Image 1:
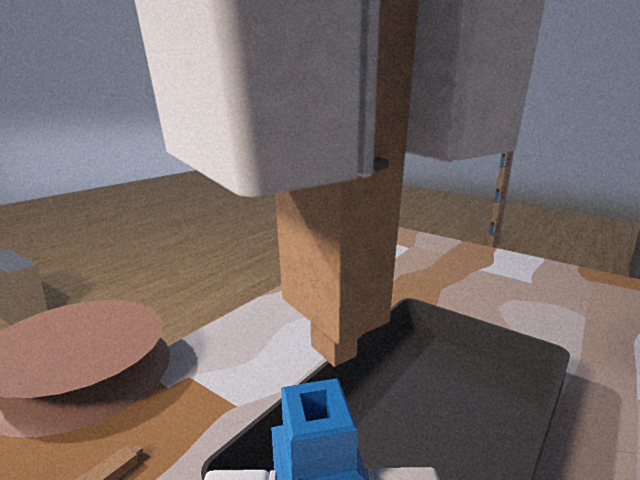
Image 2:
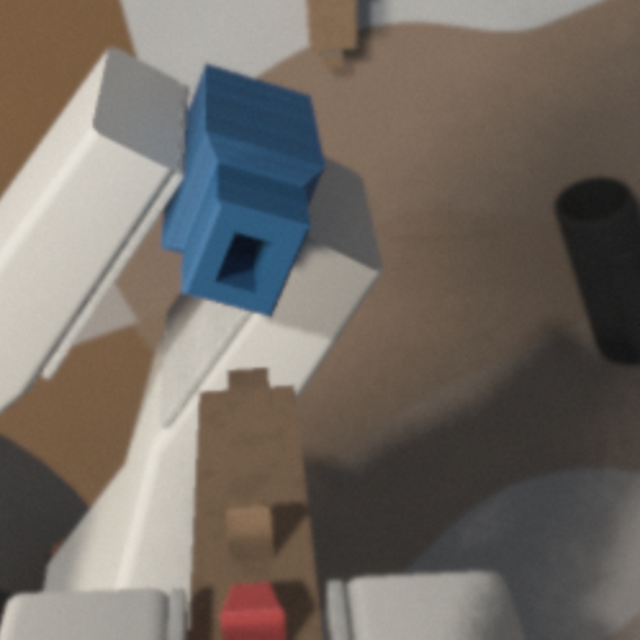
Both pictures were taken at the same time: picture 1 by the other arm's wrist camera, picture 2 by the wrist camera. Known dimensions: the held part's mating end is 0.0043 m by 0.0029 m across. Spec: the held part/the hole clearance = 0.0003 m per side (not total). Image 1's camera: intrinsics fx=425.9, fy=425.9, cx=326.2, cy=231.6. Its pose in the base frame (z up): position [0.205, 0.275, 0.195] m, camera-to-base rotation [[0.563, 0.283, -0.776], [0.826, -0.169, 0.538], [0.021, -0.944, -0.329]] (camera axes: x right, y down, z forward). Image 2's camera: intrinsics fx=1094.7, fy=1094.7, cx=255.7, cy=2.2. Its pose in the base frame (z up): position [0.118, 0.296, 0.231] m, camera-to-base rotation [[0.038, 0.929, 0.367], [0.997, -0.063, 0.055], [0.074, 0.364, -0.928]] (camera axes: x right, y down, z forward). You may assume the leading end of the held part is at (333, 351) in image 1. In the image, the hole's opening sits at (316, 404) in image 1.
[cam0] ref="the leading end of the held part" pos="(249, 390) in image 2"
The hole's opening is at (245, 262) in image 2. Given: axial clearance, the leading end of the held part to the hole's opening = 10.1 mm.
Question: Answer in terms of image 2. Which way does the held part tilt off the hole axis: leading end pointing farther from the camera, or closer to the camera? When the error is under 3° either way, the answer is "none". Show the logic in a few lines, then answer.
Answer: Leading end at (249, 390)
10 mm back along its center line: (253, 503)
If it were straight, that would be at (255, 499)
The difference has a component of 3.7 px farther from the camera
At about 12.14 px/mm, that's 3.7 / 12.14 = 0.3 mm
Its back end leans asin(0.3 / 10) = 2° that way, so its leading end points closer to the camera
Answer: none
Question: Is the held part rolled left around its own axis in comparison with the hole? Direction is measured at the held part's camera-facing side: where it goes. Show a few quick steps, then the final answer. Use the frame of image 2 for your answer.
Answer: Across its leading end, its midline runs from (229, 392) to (269, 389)
Matched to the hole, that would run from (230, 385) to (268, 395)
So it's rolled about 23° left
Answer: Yes
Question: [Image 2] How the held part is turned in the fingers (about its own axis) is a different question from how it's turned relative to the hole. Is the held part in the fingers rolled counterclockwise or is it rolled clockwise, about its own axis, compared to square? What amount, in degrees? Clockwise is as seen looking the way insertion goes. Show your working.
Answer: Across its leading end, its midline runs from (229, 392) to (269, 389)
Square in the fingers, that would run from (229, 391) to (269, 389)
So it's rolled about 2° counterclockwise
Answer: Counterclockwise, 2°
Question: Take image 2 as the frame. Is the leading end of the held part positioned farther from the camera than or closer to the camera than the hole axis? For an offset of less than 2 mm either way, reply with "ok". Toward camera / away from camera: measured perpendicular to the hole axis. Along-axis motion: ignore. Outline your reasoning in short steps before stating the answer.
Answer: Image 2: leading end at (249, 390), hole at (245, 262)
Image 1: leading end at (333, 351), hole at (316, 404)
Let g be the gap along the axis, d the offset away from image 2's camera, and s the offset to the right in image 2
s ≈ -0.3 mm
In image 2 it looks 8.9 mm out along the axis: 0.57 g + 0.82 d = 8.9
In image 1 it looks 5.2 mm out along the axis: 0.75 g - 0.56 d + 0.36 s = 5.2
Solving: g = 10.0 mm, d = 3.9 mm
Answer: Farther
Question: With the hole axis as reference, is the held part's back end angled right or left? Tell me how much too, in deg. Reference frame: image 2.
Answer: Left, 1°
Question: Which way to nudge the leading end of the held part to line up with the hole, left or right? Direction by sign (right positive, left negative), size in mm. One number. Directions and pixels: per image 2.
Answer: 0.3
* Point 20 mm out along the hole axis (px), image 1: (313, 254)
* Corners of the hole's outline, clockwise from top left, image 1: (299, 393), (326, 389), (335, 416), (305, 421)
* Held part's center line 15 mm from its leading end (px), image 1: (334, 220)
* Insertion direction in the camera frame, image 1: [0.01, 0.94, 0.34]
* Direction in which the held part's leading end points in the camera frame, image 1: [0.00, 0.93, 0.37]
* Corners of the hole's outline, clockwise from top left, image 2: (234, 231), (277, 243), (256, 293), (214, 281)
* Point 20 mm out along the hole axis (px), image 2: (256, 449)
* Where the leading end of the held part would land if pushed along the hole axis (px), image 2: (244, 304)
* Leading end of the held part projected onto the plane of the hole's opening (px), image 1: (333, 425)
